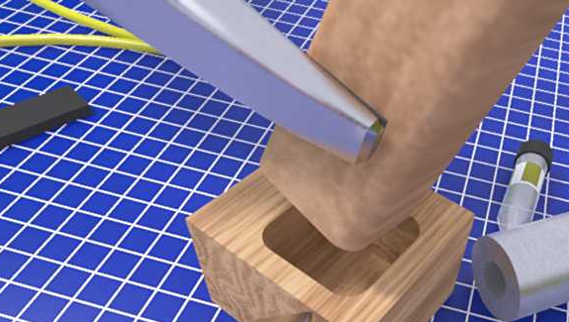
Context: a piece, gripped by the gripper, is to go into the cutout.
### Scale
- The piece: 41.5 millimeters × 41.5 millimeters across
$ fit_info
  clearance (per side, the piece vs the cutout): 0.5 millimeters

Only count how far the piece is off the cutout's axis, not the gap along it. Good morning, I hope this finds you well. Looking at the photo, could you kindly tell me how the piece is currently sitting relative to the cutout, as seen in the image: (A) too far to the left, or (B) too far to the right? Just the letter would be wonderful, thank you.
A
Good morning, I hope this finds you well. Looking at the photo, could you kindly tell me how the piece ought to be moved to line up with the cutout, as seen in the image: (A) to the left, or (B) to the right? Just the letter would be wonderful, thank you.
B
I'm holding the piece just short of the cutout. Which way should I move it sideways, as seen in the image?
Right.
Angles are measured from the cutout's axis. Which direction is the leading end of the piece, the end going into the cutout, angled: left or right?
left
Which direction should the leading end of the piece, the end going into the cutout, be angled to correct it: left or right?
right
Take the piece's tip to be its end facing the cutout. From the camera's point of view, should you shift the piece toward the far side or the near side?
The near side
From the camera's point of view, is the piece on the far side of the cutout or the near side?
The far side
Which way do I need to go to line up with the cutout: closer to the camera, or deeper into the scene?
Closer to the camera.
